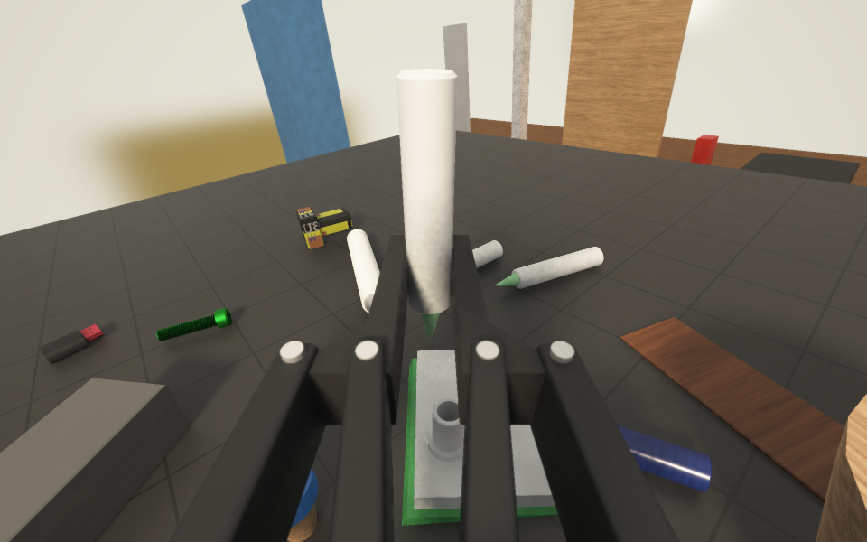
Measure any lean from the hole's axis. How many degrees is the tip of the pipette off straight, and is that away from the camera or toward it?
2°, away from the camera
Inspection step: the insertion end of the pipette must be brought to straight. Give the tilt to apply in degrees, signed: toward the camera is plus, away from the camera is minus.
2°
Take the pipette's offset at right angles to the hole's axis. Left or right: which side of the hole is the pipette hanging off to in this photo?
left
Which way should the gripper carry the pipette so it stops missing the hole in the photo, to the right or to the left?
It should carry it to the right.
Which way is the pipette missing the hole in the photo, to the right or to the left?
It's missing it to the left.
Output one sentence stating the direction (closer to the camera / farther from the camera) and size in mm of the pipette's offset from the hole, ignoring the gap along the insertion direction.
The pipette is 8.3 mm farther from the camera.
